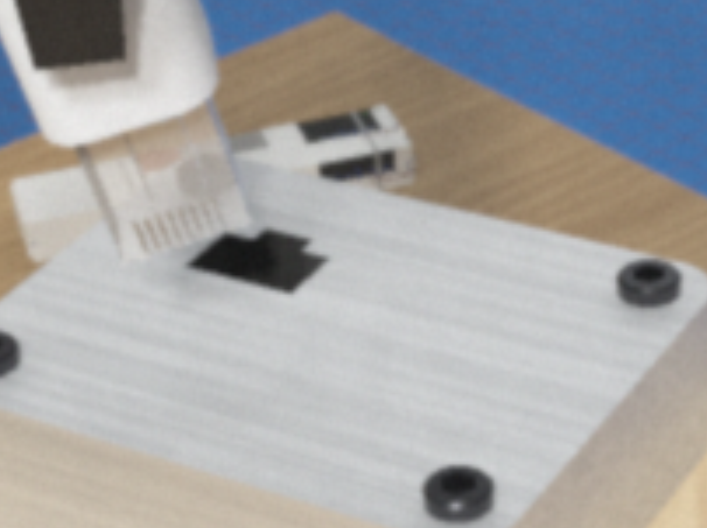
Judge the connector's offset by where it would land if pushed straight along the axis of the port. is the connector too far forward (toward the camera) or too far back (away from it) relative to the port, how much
too far forward, 13.2 mm
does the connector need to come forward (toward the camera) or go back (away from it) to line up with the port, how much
back, 13.2 mm
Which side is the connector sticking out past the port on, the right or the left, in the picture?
left
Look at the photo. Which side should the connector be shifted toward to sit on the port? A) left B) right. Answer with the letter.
B
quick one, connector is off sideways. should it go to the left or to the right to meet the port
to the right
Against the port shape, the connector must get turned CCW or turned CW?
CW
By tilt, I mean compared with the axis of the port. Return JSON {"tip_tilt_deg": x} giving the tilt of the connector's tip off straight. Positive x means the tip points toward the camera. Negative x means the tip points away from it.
{"tip_tilt_deg": -5.5}
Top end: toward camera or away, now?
toward
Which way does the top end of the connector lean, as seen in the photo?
Left
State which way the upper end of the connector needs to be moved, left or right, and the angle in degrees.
Right, 11.7 degrees
